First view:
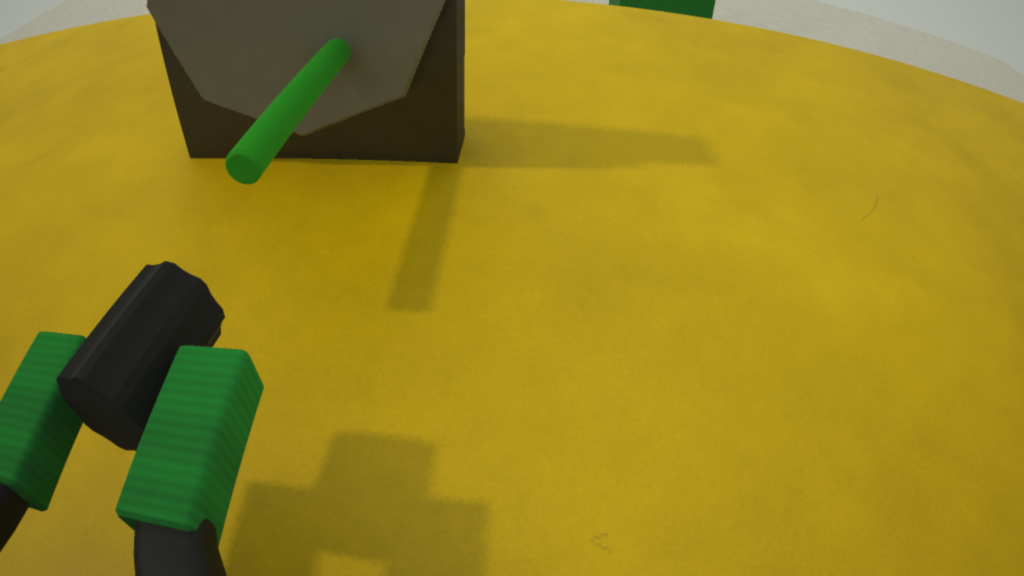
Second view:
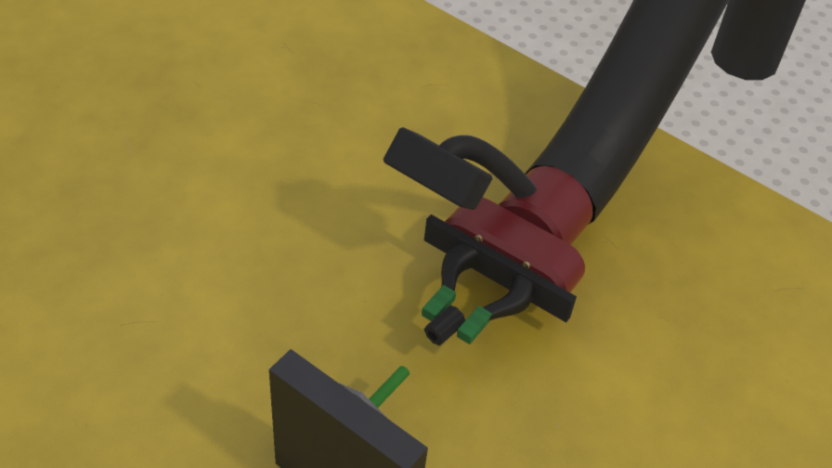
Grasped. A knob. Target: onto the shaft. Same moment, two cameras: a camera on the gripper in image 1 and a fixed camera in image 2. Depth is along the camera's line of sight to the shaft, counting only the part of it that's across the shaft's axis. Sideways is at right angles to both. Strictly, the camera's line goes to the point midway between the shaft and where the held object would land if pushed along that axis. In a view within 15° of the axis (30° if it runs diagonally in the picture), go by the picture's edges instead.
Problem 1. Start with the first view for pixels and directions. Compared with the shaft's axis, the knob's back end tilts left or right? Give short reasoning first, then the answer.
Leading end at (182, 300)
20 mm back along its center line: (105, 411)
If it were straight, that would be at (119, 418)
The difference has a component of 15.8 px left
At about 8.11 px/mm, that's 15.8 / 8.11 = 1.9 mm
Its back end leans asin(1.9 / 20) = 5° that way, so its leading end points right
Answer: Left
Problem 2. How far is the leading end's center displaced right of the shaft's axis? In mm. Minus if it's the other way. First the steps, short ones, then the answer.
Leading end at (182, 300), shaft at (241, 169)
Gap along the axis ≈ 29.6 mm
Pushed straight on, it lands at (259, 179)
Its miss has a component of 20.5 px right
Scale that way ≈ 5.58 px/mm
Offset = 20.5 / 5.58 = 3.7 mm
Answer: 3.7
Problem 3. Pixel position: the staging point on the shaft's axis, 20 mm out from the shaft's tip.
(189, 242)
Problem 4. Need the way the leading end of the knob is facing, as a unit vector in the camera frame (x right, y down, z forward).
[0.15, -0.65, 0.75]
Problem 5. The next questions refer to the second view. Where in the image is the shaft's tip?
(405, 369)
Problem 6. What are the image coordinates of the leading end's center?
(432, 336)
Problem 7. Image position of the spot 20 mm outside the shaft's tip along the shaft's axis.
(427, 347)
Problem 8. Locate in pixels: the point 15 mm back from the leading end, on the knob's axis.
(450, 320)
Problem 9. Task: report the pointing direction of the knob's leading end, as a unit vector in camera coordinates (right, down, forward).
[-0.69, 0.55, -0.48]
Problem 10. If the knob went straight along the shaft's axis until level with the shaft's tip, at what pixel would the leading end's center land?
(400, 369)
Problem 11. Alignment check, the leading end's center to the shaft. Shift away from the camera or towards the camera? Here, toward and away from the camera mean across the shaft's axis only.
Towards
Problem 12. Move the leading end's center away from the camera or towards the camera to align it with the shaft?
Towards
